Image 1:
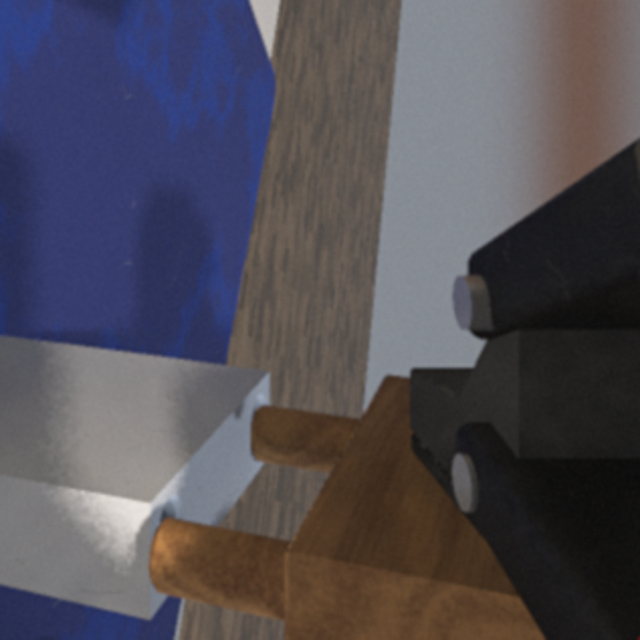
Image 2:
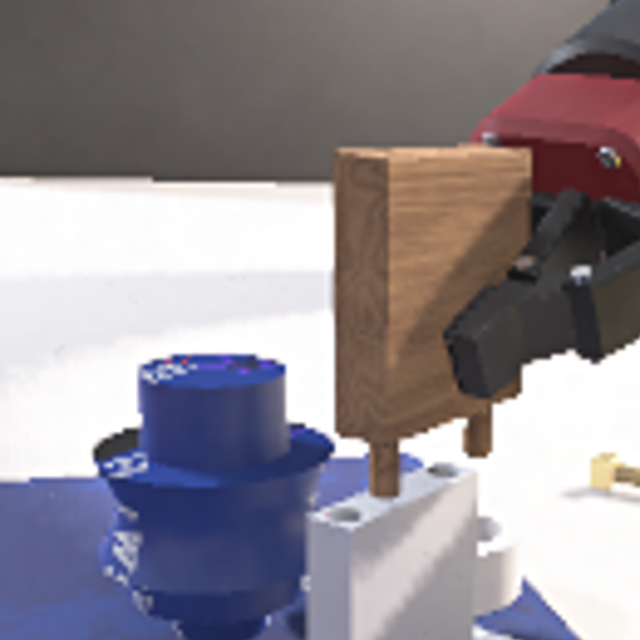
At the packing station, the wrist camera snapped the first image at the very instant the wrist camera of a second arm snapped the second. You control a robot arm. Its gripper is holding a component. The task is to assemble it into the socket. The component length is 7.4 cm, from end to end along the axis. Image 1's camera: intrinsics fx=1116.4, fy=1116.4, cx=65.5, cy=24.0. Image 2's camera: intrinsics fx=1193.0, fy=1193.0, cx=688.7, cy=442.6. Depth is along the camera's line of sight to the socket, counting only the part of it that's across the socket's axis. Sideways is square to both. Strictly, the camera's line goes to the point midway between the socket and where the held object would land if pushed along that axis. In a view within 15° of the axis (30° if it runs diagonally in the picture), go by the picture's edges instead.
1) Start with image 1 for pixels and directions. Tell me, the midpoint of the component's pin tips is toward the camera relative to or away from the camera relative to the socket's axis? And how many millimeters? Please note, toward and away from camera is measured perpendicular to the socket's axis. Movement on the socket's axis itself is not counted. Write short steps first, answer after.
Image 1: tip at (213, 484), socket at (219, 475)
Image 2: tip at (433, 474), socket at (399, 491)
Let g be the gap along the axis, d the offset away from image 1's camera, and s the offset downward in image 1
s ≈ 1.1 mm
In image 1 it looks -0.5 mm out along the axis: 0.96 g + 0.27 d = -0.5
In image 2 it looks 7.9 mm across the axis (right is positive): -0.87 d - 0.5 s = 7.9
Solving: g = 2.2 mm, d = -9.7 mm
=> 9.7 mm toward
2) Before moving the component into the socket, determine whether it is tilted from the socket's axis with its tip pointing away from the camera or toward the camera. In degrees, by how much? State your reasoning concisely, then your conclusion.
If it were straight, the component would be seen about 74° from end-on
It's seen about 74° from end-on
Its tail end leans 74 - 74 = 0°
=> 0°
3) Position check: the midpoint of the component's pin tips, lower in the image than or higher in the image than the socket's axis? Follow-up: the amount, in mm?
1.1 mm lower
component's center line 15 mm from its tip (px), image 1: (348, 509)
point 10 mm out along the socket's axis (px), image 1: (301, 490)
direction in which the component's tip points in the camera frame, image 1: [-0.91, 0.00, 0.42]
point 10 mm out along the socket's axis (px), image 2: (399, 450)
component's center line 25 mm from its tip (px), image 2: (436, 371)
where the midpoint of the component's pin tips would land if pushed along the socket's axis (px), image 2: (433, 483)
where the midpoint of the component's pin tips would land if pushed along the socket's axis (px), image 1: (195, 481)
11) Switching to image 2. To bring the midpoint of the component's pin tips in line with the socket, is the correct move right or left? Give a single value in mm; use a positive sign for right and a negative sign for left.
-7.8
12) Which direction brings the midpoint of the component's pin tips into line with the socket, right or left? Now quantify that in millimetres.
7.8 mm left
